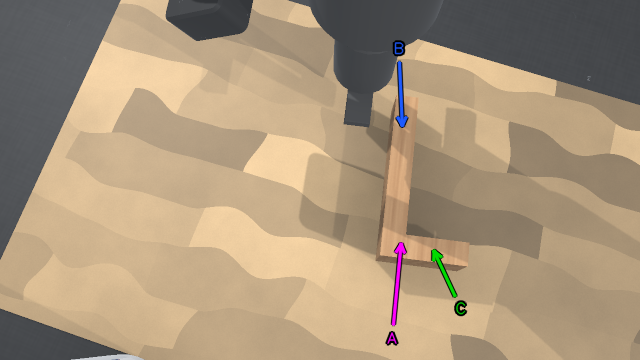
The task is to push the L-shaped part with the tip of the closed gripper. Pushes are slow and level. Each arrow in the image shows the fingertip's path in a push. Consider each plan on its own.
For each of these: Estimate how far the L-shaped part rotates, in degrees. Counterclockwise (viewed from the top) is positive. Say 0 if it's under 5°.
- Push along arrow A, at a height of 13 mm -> 0
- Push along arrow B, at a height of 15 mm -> 0
